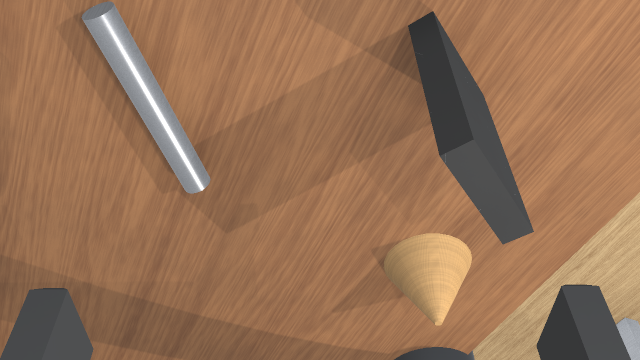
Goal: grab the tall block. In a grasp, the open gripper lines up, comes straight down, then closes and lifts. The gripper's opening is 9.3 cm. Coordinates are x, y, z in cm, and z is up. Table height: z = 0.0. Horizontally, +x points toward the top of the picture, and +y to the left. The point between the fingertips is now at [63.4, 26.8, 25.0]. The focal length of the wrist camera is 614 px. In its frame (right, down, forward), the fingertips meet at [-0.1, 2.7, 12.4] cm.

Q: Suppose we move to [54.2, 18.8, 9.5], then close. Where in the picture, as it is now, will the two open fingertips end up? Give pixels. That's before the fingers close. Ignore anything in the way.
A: [383, 159] and [573, 158]

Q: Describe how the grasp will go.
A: It's held firmly, and lifts cleanly.

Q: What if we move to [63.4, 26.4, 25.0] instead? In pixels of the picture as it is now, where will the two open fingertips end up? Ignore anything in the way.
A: [101, 313] and [563, 310]
